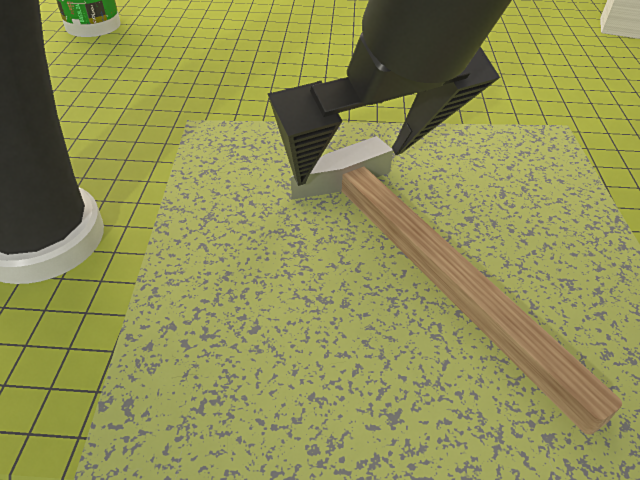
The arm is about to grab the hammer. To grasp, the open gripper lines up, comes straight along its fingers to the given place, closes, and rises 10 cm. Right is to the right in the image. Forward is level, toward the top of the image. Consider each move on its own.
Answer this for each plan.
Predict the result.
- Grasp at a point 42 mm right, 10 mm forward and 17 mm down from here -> A finger hits the hammer on the way in.
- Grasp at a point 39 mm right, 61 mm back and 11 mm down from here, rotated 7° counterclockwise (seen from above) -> It swings in the fingers, since they grip too far from its center of mass.
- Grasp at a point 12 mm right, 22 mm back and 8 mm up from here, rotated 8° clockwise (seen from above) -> The fingers miss it, and close on air.
